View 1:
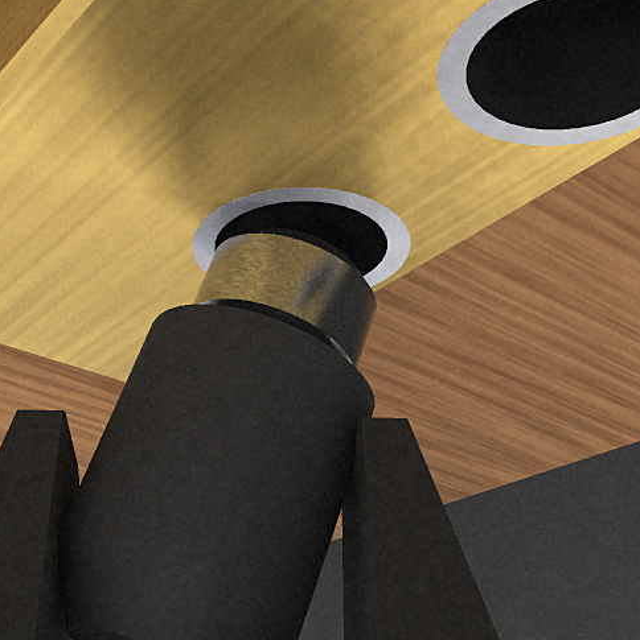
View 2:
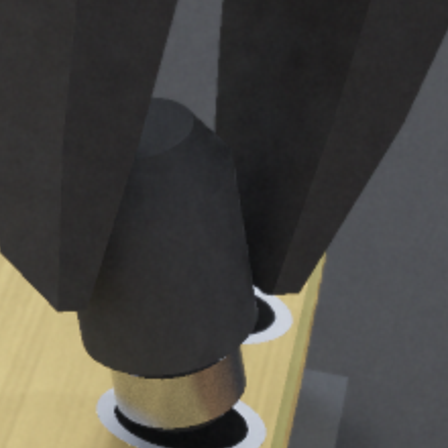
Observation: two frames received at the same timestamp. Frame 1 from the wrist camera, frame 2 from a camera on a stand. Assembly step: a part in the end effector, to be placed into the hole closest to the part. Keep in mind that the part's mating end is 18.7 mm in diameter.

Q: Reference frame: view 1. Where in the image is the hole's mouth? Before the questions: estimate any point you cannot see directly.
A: [300, 248]
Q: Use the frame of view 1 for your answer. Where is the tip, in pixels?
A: [301, 264]
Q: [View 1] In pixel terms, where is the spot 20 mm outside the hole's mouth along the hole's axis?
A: [303, 413]
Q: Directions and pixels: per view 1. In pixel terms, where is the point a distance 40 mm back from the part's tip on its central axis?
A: [170, 603]
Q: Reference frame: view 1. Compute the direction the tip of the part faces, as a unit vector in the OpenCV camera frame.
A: [0.37, -0.80, 0.47]
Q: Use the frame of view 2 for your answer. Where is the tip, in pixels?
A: [183, 404]
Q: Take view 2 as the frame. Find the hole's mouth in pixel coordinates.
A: [181, 419]
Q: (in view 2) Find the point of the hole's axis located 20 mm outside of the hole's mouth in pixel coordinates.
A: [203, 293]
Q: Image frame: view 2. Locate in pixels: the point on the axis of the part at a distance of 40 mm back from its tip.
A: [141, 166]
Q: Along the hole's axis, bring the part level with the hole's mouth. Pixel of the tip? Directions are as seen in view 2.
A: [180, 419]
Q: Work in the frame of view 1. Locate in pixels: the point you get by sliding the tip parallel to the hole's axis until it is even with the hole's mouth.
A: [301, 247]
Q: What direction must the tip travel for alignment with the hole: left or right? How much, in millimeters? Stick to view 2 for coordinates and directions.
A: 0.0 mm
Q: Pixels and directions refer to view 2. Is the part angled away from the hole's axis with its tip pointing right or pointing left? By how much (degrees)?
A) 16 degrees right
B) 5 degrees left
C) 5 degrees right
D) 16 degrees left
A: A
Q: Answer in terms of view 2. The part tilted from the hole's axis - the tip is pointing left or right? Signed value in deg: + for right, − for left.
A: 16
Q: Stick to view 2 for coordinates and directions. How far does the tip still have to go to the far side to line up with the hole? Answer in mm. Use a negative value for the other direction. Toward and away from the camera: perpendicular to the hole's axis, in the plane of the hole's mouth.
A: -0.2
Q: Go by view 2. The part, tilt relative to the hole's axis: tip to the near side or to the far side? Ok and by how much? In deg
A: Far side, 10 degrees
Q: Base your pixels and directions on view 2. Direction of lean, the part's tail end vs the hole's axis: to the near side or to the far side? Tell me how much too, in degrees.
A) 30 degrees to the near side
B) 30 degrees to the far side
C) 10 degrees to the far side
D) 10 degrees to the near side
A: D
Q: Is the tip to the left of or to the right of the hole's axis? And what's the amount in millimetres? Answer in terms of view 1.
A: Right, 0.1 mm
